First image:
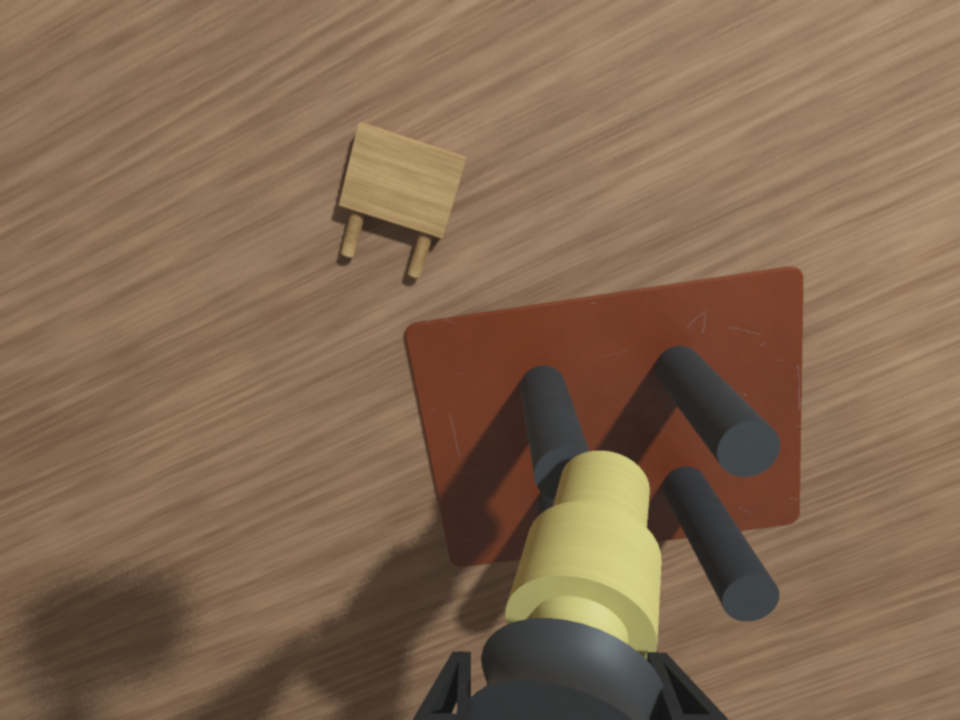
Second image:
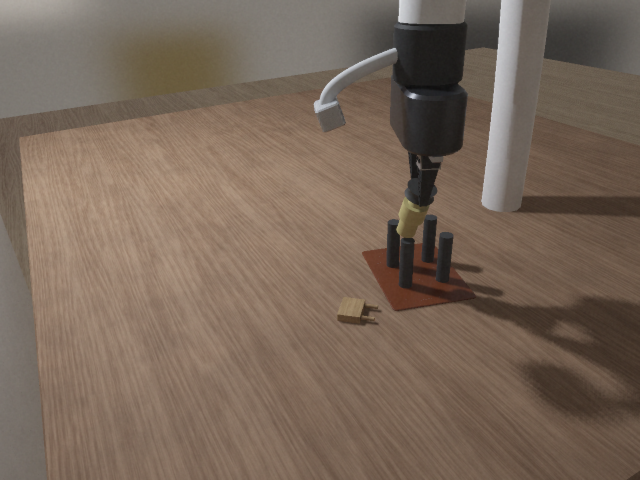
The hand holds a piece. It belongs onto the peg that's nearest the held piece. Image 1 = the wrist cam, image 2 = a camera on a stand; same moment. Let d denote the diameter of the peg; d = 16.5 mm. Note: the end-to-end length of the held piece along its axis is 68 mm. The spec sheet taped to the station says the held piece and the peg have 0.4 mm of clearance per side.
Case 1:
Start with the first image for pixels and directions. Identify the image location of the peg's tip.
(564, 474)
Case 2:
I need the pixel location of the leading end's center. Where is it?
(604, 485)
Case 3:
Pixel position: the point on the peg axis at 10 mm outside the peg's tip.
(569, 494)
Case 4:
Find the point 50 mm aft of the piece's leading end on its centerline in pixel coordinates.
(574, 652)
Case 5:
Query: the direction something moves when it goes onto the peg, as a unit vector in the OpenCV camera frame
[0.00, -0.33, 0.94]
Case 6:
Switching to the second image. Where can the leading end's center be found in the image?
(405, 231)
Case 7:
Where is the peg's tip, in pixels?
(407, 240)
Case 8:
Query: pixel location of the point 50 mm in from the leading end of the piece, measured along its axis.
(417, 200)
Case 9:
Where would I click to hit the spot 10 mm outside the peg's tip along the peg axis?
(408, 232)
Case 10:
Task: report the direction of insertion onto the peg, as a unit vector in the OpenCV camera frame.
[0.04, 0.87, 0.49]
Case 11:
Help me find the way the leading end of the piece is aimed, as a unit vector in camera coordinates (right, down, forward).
[-0.15, 0.70, 0.70]
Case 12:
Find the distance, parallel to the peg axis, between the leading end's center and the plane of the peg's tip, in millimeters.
7 mm
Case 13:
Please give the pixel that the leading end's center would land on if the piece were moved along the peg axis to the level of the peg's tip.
(405, 236)
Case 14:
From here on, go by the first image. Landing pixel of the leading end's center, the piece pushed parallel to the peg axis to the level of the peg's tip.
(599, 472)
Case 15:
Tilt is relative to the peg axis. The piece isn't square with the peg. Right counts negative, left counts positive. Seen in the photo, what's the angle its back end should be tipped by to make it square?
-19°
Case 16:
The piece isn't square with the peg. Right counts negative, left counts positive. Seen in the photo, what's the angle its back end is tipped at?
19°
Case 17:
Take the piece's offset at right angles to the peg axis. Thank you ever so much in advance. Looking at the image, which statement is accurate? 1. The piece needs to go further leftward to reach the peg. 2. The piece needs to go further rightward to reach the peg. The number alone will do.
1
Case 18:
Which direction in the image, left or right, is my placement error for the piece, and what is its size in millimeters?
Right, 9 mm
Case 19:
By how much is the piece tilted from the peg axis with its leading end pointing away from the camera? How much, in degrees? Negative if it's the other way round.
-5
